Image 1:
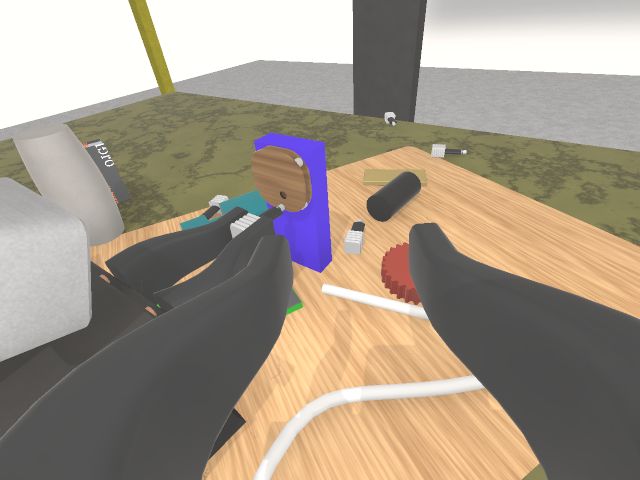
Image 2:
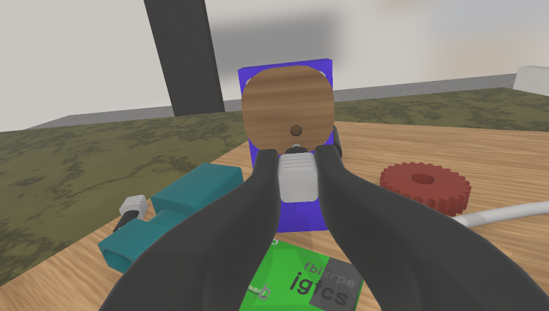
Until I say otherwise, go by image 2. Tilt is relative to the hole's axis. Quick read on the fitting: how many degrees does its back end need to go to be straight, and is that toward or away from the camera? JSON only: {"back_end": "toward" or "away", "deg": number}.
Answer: {"back_end": "away", "deg": 3}

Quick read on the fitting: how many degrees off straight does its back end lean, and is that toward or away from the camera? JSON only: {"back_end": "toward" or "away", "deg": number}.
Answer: {"back_end": "toward", "deg": 3}

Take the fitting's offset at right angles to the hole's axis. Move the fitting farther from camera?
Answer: No

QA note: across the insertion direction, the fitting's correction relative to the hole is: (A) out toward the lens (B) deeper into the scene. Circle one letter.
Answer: A
